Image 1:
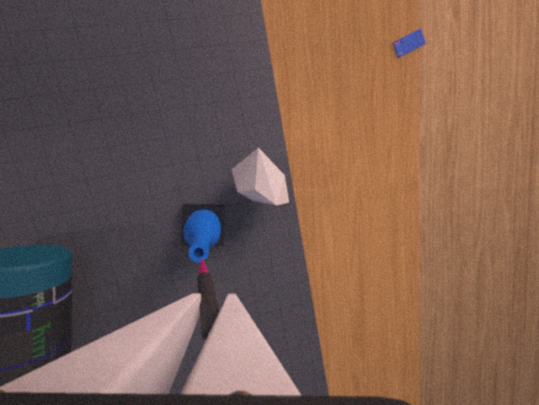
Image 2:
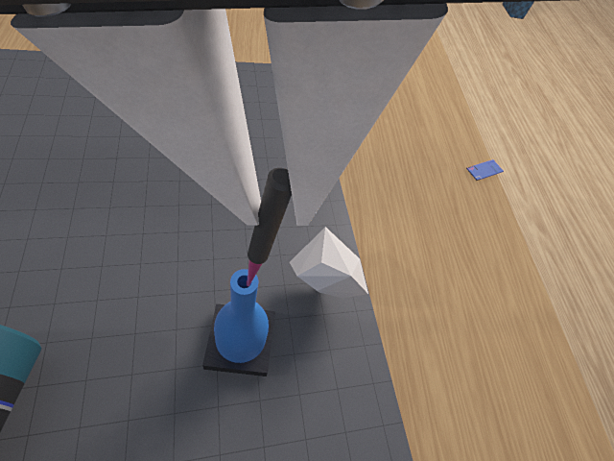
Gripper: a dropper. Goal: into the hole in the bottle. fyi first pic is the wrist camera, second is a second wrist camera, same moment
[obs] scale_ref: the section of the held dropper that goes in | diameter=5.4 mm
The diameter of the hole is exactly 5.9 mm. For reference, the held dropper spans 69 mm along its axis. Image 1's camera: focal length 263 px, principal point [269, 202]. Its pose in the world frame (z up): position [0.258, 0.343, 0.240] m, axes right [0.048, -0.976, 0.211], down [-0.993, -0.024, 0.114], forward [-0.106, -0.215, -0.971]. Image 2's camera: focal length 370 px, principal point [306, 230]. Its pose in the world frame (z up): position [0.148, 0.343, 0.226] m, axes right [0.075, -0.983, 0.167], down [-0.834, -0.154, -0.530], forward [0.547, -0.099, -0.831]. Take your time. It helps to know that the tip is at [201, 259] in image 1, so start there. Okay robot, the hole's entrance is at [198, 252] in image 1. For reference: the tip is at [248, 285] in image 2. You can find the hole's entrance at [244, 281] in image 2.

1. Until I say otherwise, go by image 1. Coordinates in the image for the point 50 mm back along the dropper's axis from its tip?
[208, 303]
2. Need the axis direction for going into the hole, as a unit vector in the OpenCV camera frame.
[-0.21, -0.11, 0.97]
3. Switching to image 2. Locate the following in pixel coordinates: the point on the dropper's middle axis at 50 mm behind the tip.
[269, 218]
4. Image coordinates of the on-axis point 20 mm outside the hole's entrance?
[245, 258]
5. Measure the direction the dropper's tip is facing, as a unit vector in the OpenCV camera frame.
[-0.25, 0.49, 0.83]
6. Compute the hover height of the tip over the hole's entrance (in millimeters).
3.4 mm
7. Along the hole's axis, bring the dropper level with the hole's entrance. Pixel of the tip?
[248, 288]
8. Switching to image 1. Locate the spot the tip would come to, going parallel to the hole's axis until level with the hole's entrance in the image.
[202, 257]
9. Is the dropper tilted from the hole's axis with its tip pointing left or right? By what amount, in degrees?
Left, 5 degrees
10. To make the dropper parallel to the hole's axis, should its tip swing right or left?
Right
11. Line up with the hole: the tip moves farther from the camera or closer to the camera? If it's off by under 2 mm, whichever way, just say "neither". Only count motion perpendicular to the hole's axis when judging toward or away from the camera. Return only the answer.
Closer
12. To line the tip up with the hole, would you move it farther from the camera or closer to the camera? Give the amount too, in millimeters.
Closer, 2.5 mm
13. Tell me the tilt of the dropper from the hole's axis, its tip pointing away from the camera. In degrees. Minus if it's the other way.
-1
